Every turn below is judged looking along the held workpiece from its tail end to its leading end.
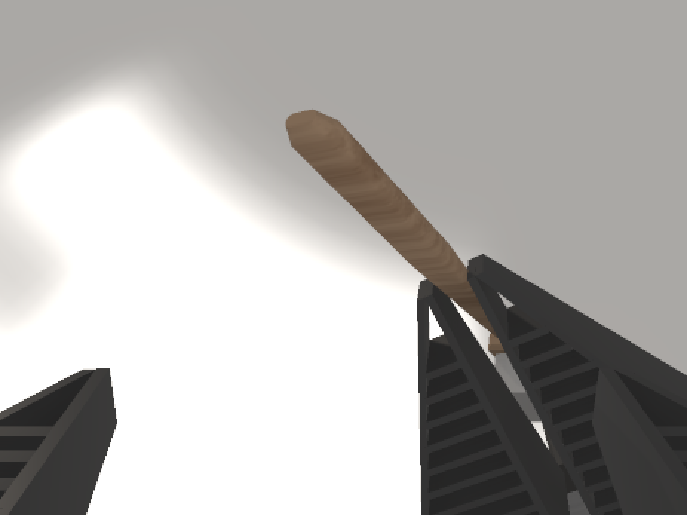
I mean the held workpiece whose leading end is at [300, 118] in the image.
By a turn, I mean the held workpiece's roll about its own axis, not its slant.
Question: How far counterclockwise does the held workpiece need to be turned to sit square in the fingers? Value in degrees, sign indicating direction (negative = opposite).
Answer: -21
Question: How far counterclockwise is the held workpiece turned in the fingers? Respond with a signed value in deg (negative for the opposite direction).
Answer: 21
